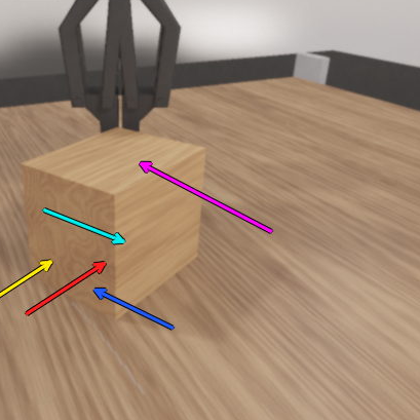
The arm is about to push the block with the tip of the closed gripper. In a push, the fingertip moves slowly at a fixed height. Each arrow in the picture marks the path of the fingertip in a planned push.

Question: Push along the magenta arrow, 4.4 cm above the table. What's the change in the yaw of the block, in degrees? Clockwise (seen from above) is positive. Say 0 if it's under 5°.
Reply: -51
